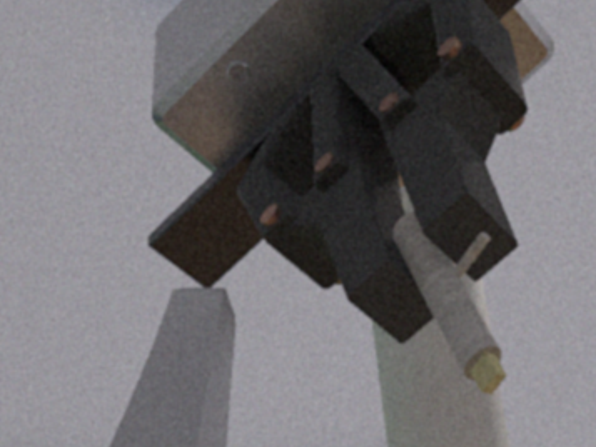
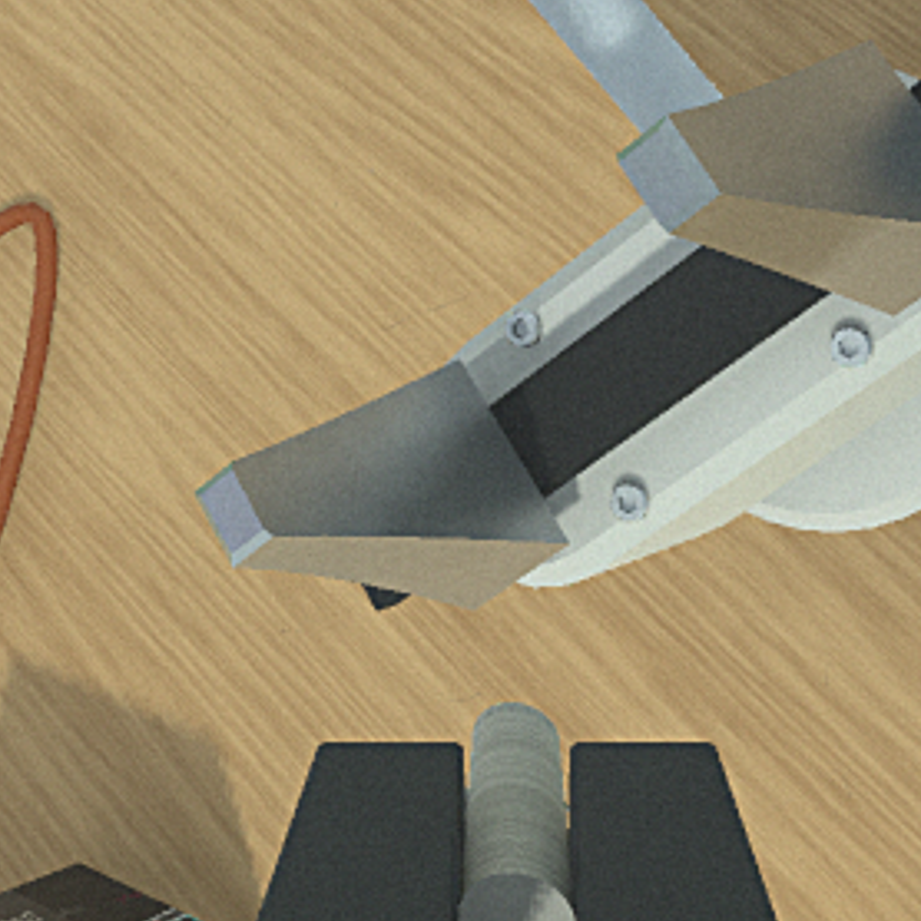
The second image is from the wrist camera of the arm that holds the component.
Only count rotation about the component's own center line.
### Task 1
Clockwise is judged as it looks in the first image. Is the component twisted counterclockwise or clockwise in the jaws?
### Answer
counterclockwise

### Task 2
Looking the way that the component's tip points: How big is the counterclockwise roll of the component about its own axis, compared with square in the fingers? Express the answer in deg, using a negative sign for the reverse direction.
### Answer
-16
